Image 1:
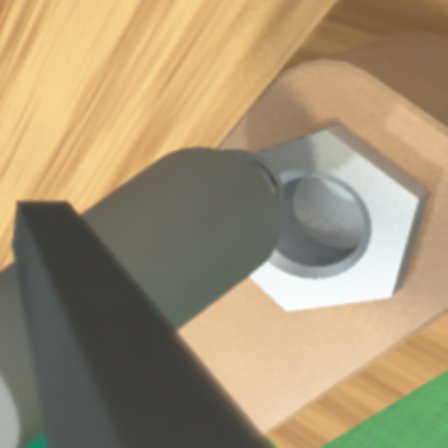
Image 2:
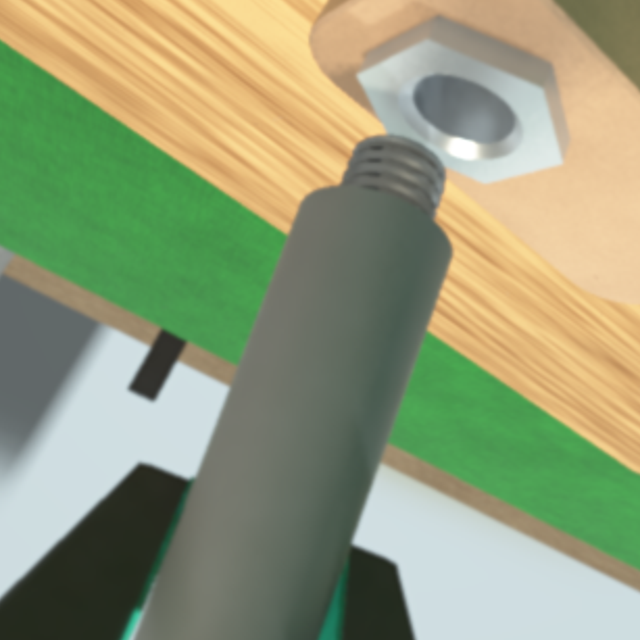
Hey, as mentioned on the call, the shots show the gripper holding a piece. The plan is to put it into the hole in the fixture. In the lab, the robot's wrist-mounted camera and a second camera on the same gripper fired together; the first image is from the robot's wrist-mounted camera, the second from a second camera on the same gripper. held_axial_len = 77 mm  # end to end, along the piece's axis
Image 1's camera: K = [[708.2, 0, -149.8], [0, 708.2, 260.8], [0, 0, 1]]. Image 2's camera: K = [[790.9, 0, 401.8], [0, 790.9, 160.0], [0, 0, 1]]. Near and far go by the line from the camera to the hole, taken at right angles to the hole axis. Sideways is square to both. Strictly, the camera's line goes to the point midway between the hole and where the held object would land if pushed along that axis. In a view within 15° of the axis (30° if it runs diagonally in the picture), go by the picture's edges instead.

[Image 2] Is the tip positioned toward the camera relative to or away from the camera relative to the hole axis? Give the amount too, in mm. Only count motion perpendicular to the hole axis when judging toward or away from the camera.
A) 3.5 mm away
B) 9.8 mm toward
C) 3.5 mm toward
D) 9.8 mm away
D

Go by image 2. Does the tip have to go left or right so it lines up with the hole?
right

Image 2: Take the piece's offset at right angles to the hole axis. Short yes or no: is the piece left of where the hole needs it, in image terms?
Yes

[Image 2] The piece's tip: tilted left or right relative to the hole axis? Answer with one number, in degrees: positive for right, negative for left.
-4

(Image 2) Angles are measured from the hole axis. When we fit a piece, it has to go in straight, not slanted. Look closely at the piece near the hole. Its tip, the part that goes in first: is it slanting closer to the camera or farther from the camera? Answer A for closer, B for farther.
B

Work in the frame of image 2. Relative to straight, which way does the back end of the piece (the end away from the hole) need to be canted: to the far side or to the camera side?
Far side

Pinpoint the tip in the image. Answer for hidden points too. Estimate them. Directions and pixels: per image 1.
(237, 190)

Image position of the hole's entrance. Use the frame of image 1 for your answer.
(305, 225)

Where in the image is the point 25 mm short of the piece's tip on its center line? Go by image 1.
(169, 240)

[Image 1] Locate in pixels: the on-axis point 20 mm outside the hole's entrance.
(246, 258)

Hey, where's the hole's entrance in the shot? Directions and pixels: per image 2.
(459, 119)

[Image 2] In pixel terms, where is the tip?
(400, 164)

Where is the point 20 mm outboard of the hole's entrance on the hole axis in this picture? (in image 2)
(413, 229)

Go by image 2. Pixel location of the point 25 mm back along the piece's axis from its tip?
(350, 300)

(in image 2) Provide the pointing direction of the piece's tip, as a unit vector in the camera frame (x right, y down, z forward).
[0.28, -0.77, 0.58]

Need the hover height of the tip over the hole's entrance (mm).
5.8 mm

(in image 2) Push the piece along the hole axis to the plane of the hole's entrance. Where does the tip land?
(413, 136)

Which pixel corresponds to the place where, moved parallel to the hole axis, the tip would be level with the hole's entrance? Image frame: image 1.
(254, 182)

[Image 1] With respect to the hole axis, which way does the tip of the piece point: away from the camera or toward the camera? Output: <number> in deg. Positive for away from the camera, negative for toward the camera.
2

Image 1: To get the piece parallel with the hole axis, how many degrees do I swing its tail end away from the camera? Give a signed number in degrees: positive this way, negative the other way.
2

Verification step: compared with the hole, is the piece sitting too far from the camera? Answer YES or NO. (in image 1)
YES

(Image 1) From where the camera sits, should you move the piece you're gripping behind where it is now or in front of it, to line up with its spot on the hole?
In front
